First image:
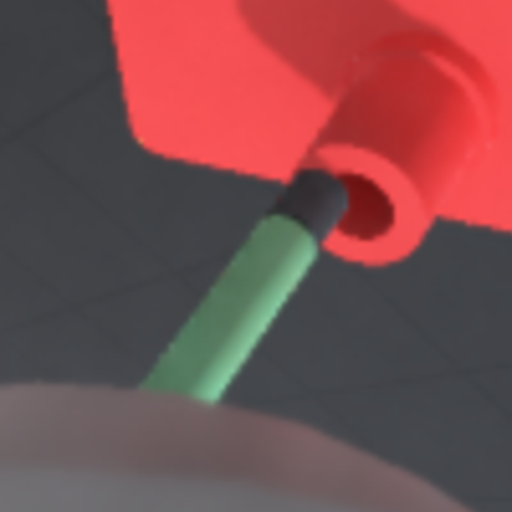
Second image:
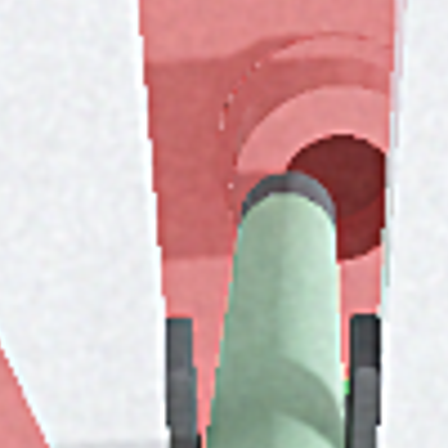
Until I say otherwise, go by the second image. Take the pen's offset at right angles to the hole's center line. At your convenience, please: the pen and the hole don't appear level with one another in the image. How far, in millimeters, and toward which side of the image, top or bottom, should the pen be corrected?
Toward the top, 1.9 mm

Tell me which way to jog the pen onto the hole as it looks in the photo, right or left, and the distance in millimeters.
Right, 5.5 millimeters

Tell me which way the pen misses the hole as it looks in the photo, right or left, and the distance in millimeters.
Left, 5.5 millimeters

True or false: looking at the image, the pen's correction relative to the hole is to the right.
True
